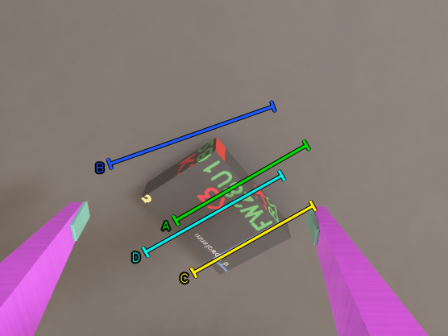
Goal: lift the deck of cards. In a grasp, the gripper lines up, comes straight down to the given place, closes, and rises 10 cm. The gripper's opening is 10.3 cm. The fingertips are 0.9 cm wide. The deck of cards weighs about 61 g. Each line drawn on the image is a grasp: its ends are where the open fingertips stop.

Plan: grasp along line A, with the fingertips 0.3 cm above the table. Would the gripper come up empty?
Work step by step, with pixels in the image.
Open fingertips: (175, 220) and (306, 145)
Way in: clear.
The fingers overlap it by 1.3 cm from their tips.
Width at the pads: 5.8 cm
Once gripped, the pads press on it head-on.
Weight: about 61 g
Center of mass: (218, 210), 0.6 cm horizontally from the middle of where it's gripped
The pads can hold that.
Answer: No.
